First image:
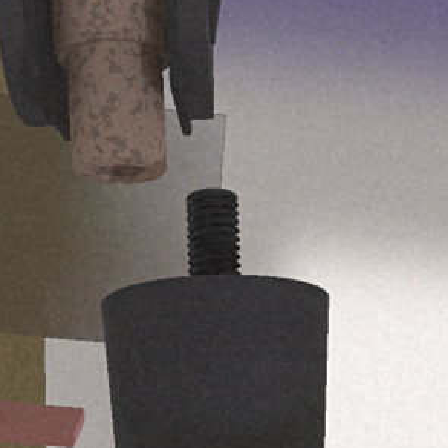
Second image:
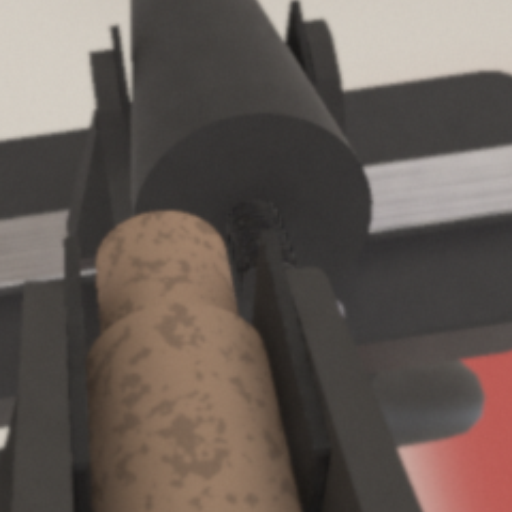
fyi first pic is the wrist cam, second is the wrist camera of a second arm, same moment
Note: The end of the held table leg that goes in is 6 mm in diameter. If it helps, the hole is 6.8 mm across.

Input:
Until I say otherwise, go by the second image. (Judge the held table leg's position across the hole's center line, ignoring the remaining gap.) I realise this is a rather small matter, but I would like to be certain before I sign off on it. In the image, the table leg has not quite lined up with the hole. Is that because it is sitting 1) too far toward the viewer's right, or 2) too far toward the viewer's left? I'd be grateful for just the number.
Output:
1
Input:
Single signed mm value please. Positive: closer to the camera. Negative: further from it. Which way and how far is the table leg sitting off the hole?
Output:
-10
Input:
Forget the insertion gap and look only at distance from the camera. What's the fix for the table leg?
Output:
Move it toward the camera.
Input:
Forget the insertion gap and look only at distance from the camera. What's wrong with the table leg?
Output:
Too far from the camera.
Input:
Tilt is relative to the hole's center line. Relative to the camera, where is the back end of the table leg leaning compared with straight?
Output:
Away from the camera
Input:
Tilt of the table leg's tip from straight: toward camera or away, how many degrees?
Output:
Toward, 6.7°
